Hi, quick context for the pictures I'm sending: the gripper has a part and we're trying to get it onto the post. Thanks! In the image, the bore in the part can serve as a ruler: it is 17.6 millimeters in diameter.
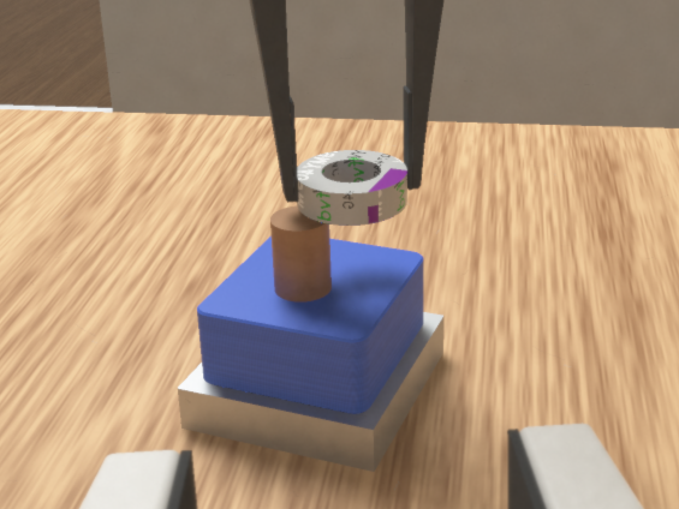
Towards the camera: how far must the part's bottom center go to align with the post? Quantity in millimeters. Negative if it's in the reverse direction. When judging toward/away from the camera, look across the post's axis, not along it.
7
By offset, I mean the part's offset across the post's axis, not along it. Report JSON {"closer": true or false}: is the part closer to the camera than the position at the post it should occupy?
{"closer": false}
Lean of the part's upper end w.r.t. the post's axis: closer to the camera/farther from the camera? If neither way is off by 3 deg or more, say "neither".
neither
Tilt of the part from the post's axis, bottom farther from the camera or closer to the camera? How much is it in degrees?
0.0 deg
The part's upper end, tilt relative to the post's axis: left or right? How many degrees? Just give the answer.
0.0 deg
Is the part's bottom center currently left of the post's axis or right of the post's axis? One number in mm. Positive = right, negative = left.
15
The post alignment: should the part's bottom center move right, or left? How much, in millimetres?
Left, 15 mm
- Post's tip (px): (299, 217)
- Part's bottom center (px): (352, 202)
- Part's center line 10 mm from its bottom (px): (351, 171)
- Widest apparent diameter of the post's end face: 59 px
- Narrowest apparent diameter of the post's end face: 25 px
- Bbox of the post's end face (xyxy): [270, 205, 329, 230]
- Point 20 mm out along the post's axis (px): (296, 154)
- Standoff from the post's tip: 1 mm
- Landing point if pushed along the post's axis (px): (352, 205)
